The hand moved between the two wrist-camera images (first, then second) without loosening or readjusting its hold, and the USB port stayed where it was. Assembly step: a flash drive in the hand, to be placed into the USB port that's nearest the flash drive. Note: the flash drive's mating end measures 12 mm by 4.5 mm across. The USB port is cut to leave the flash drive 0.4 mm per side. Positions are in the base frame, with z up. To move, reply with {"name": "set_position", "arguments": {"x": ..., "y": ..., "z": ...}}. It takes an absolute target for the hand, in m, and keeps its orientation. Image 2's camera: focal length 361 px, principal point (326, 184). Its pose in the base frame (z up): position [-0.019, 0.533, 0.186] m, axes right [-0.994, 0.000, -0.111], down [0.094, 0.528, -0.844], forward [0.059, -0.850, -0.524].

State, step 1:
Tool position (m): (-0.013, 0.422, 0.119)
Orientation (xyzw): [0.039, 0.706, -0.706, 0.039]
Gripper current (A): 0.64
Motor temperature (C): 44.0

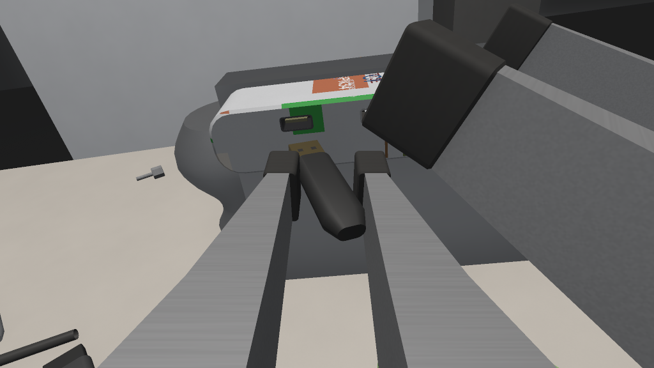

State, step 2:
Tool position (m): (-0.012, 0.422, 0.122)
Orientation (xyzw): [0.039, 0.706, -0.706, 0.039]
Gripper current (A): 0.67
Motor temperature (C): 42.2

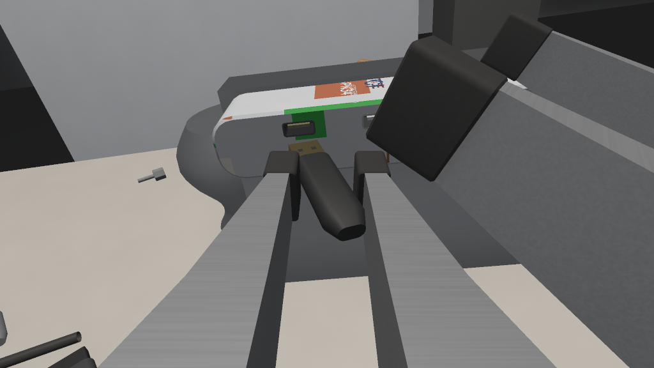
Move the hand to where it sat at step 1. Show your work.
Now at (-0.012, 0.422, 0.122)
Move by (-0.001, 0.000, -0.003)
x: -0.012 - 0.001 = -0.013
y: 0.422 + 0.000 = 0.422
z: 0.122 - 0.003 = 0.119
Answer: {"name": "set_position", "arguments": {"x": -0.013, "y": 0.422, "z": 0.119}}
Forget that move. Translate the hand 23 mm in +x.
{"name": "set_position", "arguments": {"x": 0.011, "y": 0.422, "z": 0.122}}
